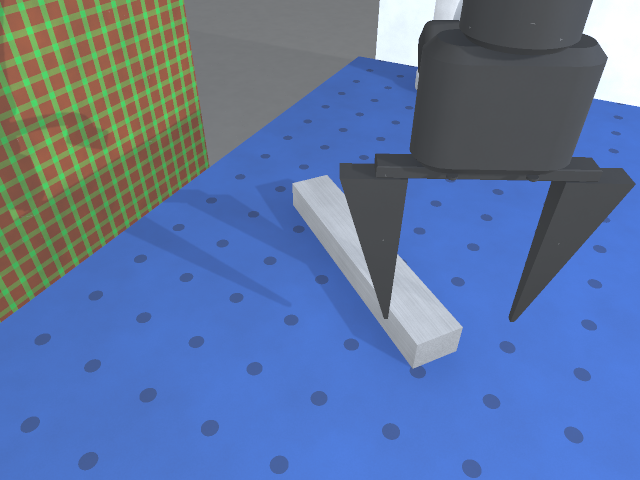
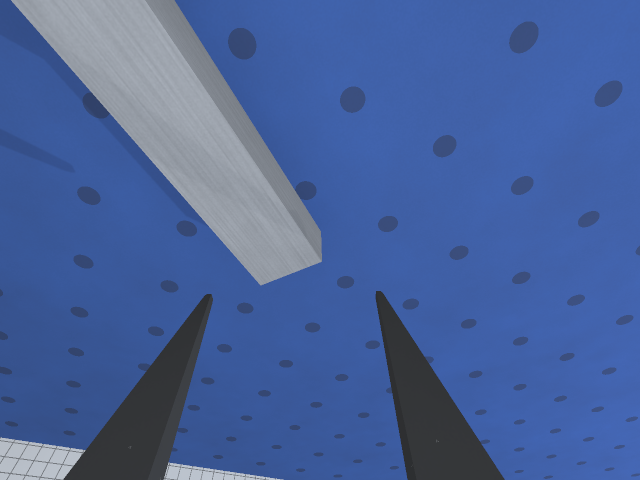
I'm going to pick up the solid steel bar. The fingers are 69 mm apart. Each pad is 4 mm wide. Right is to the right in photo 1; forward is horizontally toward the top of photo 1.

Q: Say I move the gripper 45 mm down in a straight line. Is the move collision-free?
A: No
